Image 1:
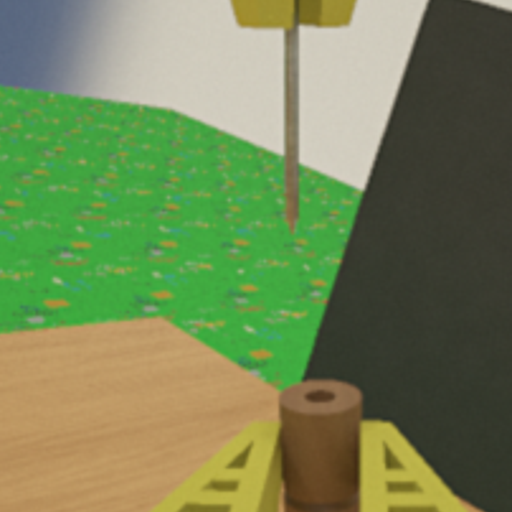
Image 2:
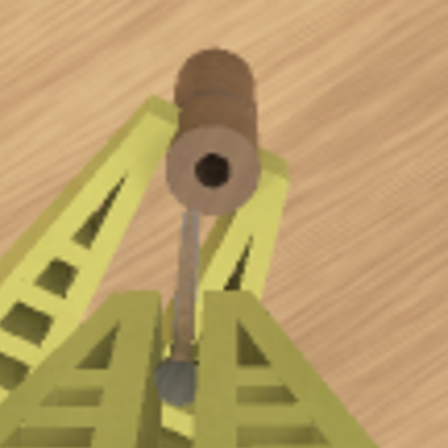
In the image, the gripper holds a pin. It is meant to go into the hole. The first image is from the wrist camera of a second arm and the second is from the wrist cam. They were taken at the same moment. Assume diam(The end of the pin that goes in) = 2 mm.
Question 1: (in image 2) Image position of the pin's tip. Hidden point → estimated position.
(192, 206)
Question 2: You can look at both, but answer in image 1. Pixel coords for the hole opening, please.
(319, 396)
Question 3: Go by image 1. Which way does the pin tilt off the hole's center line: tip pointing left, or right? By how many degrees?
1° left
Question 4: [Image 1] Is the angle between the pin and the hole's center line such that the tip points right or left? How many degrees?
1° left
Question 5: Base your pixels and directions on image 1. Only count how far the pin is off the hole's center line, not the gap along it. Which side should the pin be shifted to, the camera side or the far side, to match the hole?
The camera side, 3 mm.
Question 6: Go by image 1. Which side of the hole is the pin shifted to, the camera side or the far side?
The far side, 3 mm.
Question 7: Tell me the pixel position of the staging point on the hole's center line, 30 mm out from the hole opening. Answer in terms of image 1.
(316, 183)
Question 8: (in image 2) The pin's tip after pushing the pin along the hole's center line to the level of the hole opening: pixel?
(196, 141)
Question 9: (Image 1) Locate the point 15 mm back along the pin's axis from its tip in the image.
(291, 123)
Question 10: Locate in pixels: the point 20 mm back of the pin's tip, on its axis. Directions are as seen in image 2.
(186, 288)
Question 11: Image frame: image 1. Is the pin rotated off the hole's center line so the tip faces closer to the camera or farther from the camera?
farther
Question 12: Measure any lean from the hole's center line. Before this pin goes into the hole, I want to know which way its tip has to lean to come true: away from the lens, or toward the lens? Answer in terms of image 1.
Toward the lens
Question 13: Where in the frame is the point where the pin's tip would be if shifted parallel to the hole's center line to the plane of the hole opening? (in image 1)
(296, 389)
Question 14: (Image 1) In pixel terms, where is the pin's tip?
(292, 234)
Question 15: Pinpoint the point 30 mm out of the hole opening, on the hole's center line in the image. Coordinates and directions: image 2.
(210, 266)
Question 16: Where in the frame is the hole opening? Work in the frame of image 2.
(212, 171)
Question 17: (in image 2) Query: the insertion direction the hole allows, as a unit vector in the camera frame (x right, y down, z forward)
[-0.01, -0.27, 0.96]
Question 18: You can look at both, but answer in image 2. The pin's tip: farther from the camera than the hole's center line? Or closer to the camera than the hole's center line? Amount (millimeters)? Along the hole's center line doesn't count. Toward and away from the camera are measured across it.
4 mm closer
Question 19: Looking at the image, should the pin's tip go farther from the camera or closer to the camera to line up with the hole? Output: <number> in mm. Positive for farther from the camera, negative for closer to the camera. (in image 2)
4
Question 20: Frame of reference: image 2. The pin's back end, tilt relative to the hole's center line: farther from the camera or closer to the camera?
farther
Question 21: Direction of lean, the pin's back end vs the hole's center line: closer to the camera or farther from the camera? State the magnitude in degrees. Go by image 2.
2° farther
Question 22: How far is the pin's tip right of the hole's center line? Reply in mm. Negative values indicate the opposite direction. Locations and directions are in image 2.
-2
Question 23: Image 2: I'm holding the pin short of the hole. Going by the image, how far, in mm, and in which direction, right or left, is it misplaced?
2 mm, left
